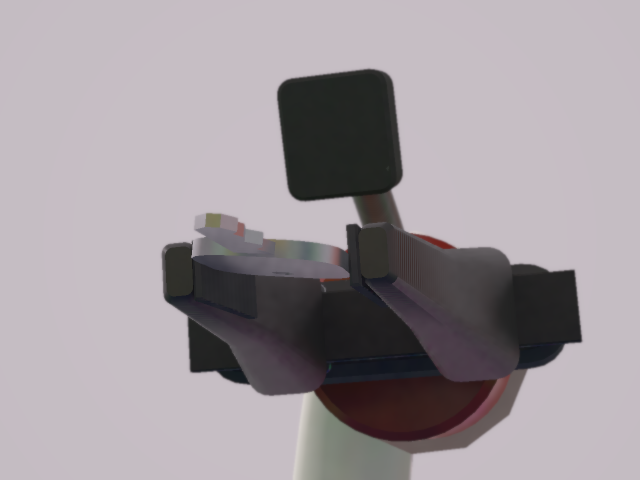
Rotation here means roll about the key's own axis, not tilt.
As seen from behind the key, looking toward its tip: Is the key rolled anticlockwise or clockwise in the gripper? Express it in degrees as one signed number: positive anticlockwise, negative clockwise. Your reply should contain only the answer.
8
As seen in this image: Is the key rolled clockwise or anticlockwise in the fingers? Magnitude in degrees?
8° clockwise
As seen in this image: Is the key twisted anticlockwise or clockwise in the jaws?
Clockwise
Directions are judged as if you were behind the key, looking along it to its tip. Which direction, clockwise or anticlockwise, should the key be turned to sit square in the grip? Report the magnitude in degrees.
8° clockwise
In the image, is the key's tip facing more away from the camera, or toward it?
Toward
